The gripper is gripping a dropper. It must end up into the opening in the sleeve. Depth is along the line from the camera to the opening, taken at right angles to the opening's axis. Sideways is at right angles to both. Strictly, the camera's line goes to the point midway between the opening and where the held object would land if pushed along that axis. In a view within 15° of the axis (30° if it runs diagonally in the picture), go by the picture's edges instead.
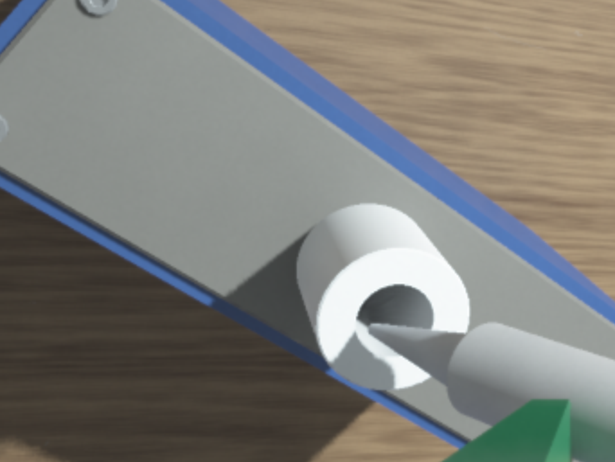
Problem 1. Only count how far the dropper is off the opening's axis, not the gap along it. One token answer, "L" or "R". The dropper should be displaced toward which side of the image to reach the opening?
R
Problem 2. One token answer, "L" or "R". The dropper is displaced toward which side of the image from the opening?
L
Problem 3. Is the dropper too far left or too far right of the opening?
left
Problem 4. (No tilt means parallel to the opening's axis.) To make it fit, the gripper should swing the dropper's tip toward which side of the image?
Right
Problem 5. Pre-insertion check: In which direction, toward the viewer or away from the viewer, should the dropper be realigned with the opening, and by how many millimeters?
Away from the viewer, 2 mm
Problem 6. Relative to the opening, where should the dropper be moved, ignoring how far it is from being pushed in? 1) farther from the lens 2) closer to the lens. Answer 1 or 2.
1
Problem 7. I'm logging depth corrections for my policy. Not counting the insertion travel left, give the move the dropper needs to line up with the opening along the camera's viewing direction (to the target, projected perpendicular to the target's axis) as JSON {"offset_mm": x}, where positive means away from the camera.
{"offset_mm": 2}
